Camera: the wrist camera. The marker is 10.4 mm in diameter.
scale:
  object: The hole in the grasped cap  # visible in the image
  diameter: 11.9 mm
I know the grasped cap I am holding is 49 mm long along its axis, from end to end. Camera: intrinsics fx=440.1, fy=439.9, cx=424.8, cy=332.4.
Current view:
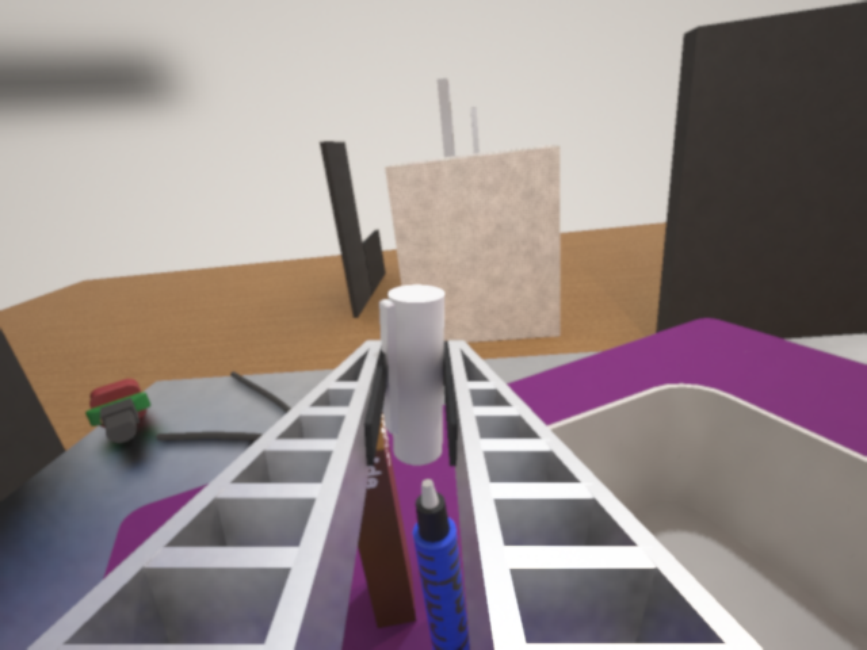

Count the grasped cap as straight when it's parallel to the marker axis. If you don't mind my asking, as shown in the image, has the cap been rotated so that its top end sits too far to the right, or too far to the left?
Its top end sits 7° too far to the right.

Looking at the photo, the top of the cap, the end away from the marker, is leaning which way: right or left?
right

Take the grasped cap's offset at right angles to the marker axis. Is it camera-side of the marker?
No.

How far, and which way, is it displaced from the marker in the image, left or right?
1.4 mm left

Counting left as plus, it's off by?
1.4 mm

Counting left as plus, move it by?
-1.4 mm
